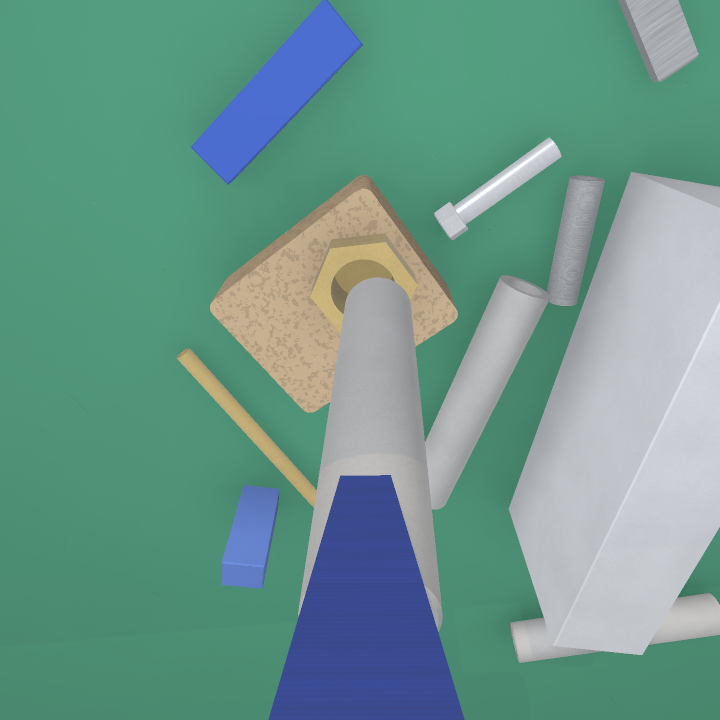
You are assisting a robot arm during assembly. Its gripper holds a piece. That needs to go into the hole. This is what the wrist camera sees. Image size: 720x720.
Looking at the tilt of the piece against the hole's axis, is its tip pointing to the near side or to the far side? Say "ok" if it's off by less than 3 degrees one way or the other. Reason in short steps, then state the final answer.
If it were straight, the piece would be seen about 23° from end-on
It's seen about 24° from end-on
Its tail end leans 24 - 23 = 1° to the far side, so its tip points to the near side
So: ok

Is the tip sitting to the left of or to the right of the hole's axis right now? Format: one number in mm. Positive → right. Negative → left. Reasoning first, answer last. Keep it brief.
Tip at (377, 308), hole at (363, 290)
Gap along the axis ≈ 20.7 mm
Pushed straight in, it lands at (376, 288)
Its miss has a component of 13.3 px right
Scale that way ≈ 2.5 px/mm
Offset = 13.3 / 2.5 = 5.3 mm
So: 5.3

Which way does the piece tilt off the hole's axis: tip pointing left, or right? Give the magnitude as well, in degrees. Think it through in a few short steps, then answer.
Tip at (377, 308)
50 mm back along its center line: (376, 378)
If it were straight, that would be at (381, 375)
The difference has a component of 5.7 px left
At about 3.46 px/mm, that's 5.7 / 3.46 = 1.6 mm
Its tail end leans asin(1.6 / 50) = 2° that way, so its tip points right
So: 2 degrees right

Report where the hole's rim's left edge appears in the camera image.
(330, 291)

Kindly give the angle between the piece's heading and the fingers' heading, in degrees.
2

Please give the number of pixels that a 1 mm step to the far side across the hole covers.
2.3

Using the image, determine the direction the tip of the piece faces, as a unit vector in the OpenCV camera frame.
[0.03, -0.49, 0.87]

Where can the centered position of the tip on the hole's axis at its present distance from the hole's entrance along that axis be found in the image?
(363, 311)

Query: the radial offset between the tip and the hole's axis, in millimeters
5.4
